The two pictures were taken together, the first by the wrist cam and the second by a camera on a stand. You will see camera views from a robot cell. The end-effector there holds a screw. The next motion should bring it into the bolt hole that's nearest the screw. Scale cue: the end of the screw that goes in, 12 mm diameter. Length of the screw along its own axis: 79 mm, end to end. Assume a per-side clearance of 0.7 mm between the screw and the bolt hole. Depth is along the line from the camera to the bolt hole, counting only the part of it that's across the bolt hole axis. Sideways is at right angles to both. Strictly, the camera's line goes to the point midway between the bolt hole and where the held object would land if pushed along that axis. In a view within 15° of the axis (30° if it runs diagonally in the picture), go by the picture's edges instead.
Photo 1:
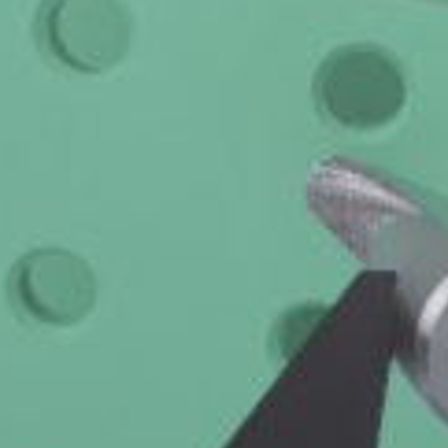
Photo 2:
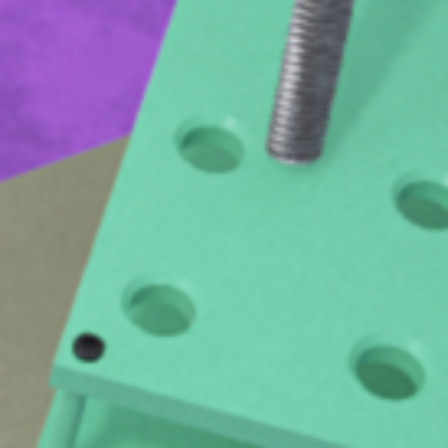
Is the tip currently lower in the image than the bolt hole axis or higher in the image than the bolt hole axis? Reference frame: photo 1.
lower

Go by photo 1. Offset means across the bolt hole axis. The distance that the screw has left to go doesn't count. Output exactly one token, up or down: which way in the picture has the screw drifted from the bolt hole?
down

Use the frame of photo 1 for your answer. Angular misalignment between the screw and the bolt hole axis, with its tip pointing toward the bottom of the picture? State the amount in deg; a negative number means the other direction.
2

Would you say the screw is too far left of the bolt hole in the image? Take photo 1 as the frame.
Yes

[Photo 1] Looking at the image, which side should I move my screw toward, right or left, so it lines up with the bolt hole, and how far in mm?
Right, 4 mm

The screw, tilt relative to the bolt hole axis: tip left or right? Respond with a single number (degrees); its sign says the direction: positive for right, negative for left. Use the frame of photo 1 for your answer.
-21

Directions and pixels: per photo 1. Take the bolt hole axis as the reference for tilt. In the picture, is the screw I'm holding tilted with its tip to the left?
Yes
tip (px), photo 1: [339, 189]
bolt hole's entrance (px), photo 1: [363, 93]
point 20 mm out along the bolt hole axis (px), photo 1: [350, 120]
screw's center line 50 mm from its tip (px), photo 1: [433, 273]
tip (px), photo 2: [292, 153]
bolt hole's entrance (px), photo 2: [214, 143]
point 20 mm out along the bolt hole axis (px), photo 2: [236, 74]
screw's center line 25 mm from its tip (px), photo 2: [316, 39]
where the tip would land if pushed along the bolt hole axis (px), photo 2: [288, 165]
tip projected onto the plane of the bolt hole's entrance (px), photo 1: [341, 183]
